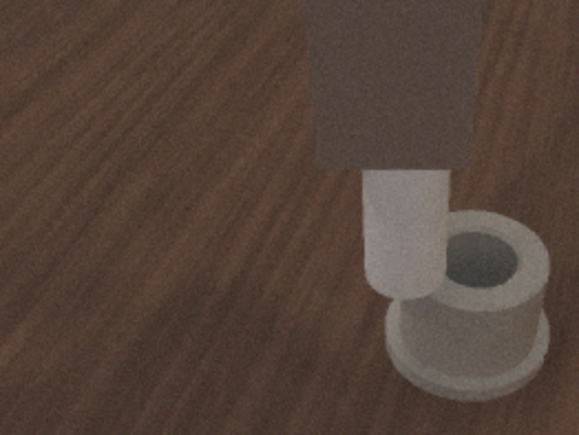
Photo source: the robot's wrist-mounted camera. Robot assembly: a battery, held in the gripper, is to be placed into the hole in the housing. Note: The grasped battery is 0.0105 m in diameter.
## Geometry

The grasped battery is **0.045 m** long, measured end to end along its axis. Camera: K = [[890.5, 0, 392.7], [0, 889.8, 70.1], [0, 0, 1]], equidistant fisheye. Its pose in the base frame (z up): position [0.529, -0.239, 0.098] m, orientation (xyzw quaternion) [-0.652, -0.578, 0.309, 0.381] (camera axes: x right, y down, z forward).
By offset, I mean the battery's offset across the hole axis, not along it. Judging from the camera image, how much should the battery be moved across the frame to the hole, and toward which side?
9 mm toward the right
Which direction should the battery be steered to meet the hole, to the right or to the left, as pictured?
It should be steered to the right.
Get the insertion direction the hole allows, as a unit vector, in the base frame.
[0.00, 0.00, -1.00]
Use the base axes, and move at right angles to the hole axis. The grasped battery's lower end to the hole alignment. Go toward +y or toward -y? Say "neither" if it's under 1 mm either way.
+y
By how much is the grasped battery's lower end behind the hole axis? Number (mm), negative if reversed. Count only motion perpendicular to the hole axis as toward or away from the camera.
-5
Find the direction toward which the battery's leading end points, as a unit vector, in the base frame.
[0.00, 0.04, -1.00]
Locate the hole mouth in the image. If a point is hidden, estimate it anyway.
[477, 255]
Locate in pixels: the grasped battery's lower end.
[405, 272]
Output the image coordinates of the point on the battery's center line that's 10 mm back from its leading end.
[405, 215]
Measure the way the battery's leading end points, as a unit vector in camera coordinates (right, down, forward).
[0.00, 0.85, 0.53]
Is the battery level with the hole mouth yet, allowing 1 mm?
Yes
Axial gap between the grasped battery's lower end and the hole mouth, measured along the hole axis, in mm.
0 mm
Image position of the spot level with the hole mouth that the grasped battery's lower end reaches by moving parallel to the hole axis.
[405, 274]
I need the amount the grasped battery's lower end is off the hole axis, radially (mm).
11 mm
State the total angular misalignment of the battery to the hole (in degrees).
3°
